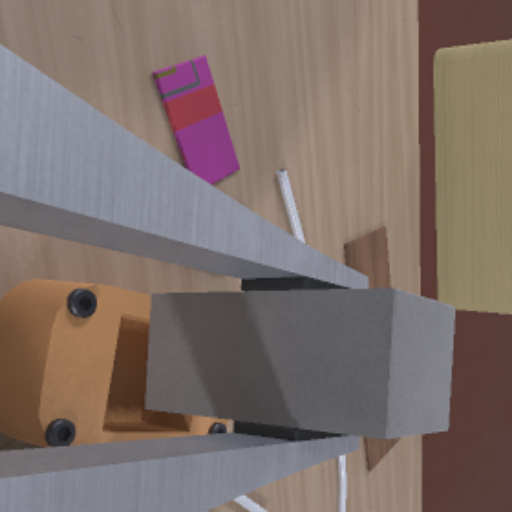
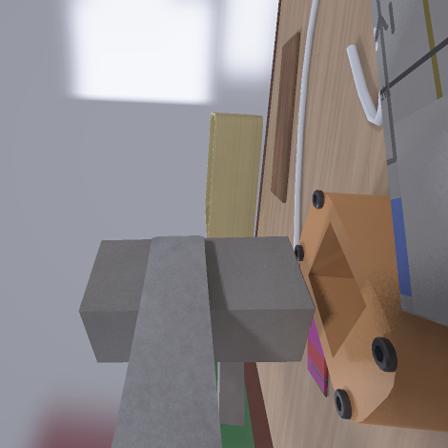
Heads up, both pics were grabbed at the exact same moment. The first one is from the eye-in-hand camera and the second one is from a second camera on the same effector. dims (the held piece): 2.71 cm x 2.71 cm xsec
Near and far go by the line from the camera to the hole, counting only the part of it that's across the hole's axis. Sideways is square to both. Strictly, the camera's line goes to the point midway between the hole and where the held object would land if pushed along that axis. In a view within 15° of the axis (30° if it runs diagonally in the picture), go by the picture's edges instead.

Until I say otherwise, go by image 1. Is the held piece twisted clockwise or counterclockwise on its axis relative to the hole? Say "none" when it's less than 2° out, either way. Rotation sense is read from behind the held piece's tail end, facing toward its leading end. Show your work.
Across its leading end, its midline runs from x=189, y=406 to x=194, y=302
Matched to the hole, that would run from x=186, y=405 to x=197, y=303
So it's rolled about 4° counterclockwise
Final answer: Counterclockwise
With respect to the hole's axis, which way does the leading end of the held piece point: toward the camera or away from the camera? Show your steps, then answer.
If it were straight, the held piece would be seen about 45° from end-on
It's seen about 42° from end-on
Its tail end leans 45 - 42 = 3° toward the camera, so its leading end points away from the camera
Final answer: Away
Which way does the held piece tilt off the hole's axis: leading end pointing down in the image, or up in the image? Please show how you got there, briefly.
Leading end at x=191, y=354
50 mm back along its center line: x=357, y=362
If it were straight, that would be at x=362, y=380
The difference has a component of 16.1 px up in the image
At about 4.68 px/mm, that's 16.1 / 4.68 = 3.4 mm
Its tail end leans asin(3.4 / 50) = 4° that way, so its leading end points down in the image
Final answer: Down
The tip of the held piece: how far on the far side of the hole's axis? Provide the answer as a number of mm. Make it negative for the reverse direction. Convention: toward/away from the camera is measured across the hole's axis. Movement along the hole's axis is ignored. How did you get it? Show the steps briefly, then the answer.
Image 1: leading end at x=191, y=354, hole at x=158, y=377
Image 2: leading end at x=294, y=296, hole at x=331, y=287
Let g be the gap along the axis, d the offset away from image 1's camera, and s the offset downward in image 1
s ≈ -7.3 mm
In image 1 it looks 6.7 mm out along the axis: 0.68 g + 0.73 d + 0.02 s = 6.7
In image 2 it looks 3.5 mm across the axis (down is positive): -0.84 d - 0.55 s = 3.5
Solving: g = 9.4 mm, d = 0.6 mm
Final answer: 0.6
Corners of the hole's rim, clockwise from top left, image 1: x=121, y=313, x=206, y=331, x=189, y=432, x=102, y=431
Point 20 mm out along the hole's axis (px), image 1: x=216, y=388
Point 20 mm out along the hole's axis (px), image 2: x=266, y=282
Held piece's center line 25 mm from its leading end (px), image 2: x=218, y=297
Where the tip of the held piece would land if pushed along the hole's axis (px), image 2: x=324, y=298
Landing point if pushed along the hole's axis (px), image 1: x=165, y=350
